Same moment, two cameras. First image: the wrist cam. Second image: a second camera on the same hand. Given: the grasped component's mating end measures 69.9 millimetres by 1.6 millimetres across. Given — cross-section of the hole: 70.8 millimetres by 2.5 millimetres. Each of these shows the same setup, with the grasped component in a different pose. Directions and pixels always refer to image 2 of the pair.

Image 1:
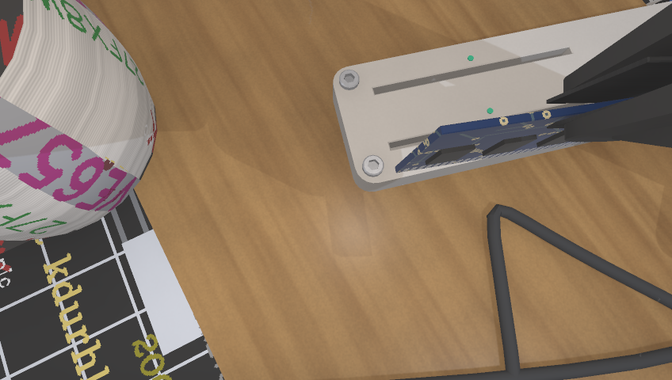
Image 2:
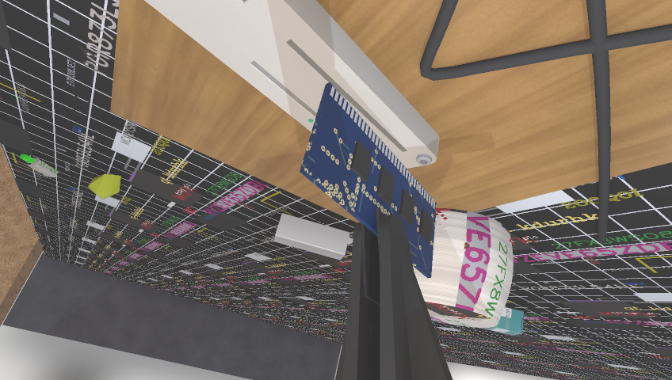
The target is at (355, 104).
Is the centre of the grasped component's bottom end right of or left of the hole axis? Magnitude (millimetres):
right, 16 mm

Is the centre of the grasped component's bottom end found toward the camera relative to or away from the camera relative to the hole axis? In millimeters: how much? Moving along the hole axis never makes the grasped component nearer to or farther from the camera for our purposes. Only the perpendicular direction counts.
toward, 6 mm

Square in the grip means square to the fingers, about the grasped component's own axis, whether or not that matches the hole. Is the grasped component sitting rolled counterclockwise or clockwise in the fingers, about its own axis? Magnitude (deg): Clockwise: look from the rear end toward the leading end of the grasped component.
counterclockwise, 8°

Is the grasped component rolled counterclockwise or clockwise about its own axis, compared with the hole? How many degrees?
clockwise, 3°

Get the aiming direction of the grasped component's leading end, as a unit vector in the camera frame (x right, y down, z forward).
[0.19, -0.84, 0.51]

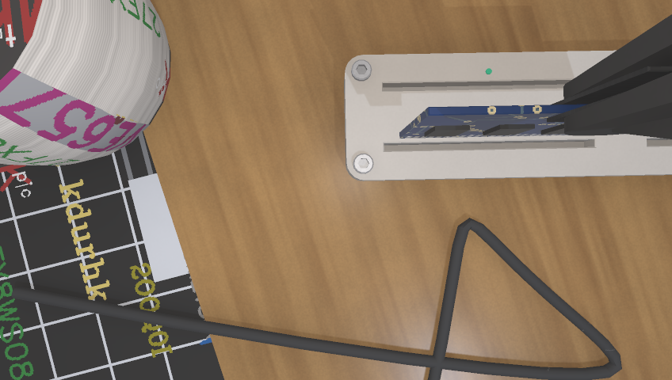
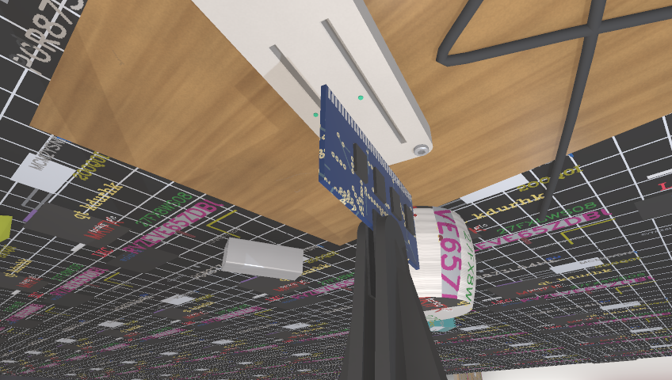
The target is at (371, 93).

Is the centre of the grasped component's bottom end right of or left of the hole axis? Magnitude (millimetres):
0 mm

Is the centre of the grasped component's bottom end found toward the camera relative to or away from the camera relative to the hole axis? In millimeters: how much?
0 mm

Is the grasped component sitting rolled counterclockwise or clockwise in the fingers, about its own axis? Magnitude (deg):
0°

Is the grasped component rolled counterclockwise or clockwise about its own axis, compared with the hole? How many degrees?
0°

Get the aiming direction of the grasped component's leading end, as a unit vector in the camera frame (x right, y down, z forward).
[0.00, -0.86, 0.52]

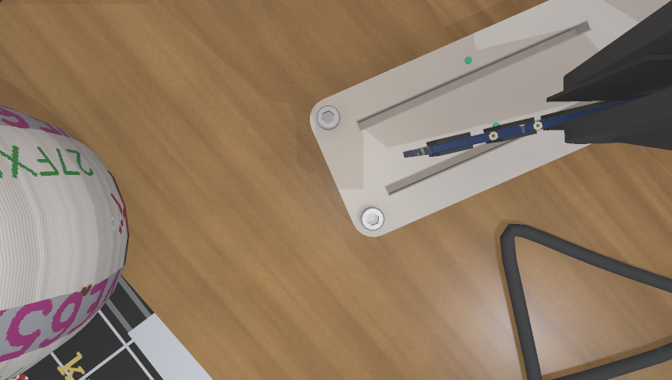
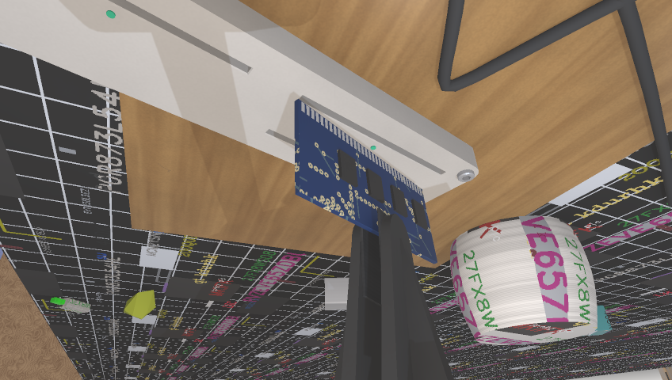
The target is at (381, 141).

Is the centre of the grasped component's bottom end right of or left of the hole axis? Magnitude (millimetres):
left, 5 mm

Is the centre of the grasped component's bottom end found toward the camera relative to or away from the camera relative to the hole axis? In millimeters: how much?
toward, 4 mm

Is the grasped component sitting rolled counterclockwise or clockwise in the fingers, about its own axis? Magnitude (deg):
counterclockwise, 12°

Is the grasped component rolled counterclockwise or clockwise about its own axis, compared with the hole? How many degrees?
clockwise, 11°

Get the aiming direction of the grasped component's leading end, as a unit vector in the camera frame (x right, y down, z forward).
[-0.06, -0.85, 0.53]
